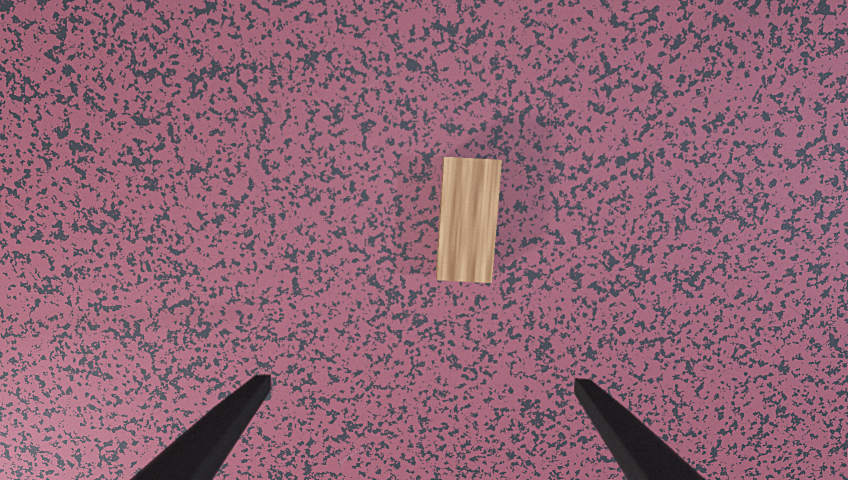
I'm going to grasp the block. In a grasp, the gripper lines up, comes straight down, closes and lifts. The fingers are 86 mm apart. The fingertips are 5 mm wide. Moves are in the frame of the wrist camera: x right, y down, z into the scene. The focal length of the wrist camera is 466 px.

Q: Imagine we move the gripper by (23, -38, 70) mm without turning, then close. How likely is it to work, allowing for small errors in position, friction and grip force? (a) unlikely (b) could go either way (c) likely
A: c

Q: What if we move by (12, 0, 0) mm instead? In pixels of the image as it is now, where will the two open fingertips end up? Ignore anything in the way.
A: (314, 381) and (617, 385)
